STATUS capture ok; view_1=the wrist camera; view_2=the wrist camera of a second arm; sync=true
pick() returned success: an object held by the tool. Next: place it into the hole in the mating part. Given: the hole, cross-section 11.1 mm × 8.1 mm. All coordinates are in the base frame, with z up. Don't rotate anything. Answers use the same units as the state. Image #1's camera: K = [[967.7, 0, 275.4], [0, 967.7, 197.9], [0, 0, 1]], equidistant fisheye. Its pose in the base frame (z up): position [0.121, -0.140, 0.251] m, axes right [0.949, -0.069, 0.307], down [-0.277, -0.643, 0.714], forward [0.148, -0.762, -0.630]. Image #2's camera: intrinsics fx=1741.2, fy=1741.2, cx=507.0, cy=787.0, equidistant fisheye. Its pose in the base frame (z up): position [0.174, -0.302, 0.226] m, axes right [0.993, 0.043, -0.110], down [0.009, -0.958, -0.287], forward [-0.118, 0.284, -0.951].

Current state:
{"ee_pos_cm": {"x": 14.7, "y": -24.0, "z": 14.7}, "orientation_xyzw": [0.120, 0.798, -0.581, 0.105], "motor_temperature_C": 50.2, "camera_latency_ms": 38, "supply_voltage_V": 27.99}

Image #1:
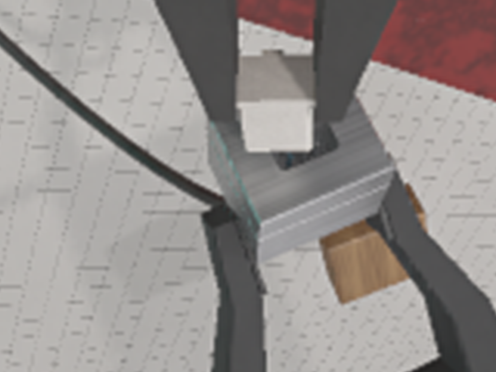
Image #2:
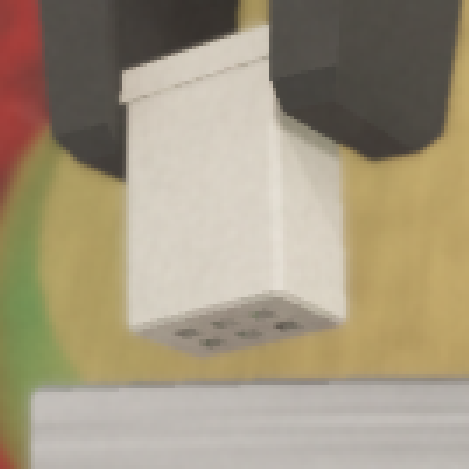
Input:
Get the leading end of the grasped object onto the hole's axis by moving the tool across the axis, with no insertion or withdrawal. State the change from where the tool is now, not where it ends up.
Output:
{"x": 0.4, "y": 0.0, "z": 0.1}

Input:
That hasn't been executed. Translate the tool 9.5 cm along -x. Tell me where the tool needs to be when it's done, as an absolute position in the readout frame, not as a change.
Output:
{"x": 5.2, "y": -24.0, "z": 14.7}
